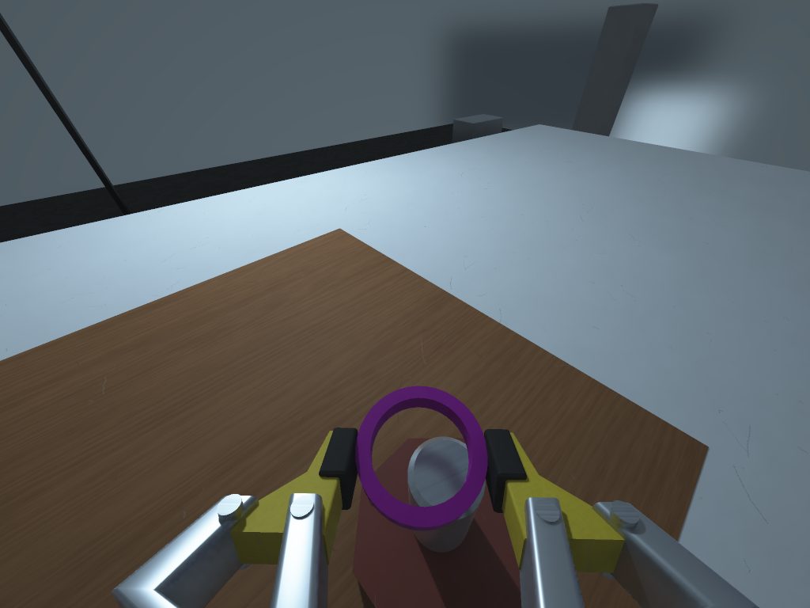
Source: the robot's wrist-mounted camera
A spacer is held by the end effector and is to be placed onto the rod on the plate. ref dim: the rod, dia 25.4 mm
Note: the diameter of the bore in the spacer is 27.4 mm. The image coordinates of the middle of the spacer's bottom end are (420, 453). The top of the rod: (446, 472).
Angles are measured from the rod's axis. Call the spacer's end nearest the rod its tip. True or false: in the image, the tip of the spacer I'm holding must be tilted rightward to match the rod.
True
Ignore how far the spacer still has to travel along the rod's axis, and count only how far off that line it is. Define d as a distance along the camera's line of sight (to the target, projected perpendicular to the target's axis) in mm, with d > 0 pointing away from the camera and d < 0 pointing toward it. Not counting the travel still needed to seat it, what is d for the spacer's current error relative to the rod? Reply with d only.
-3.0
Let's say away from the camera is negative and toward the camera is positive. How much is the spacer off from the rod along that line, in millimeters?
+3.0 mm
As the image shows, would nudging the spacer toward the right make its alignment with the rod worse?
No
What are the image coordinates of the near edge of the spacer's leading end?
(409, 529)
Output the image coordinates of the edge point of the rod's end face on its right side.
(479, 478)
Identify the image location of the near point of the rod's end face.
(443, 510)
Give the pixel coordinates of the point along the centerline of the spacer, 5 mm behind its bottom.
(421, 447)
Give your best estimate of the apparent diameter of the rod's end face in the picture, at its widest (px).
73
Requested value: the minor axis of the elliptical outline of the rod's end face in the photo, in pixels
64
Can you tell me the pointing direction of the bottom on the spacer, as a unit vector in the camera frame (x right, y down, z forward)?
[-0.01, 0.68, 0.73]
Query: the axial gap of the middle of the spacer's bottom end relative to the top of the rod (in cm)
1.78
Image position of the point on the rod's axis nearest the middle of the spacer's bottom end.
(450, 448)
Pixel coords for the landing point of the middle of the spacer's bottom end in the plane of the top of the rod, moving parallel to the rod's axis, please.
(419, 477)
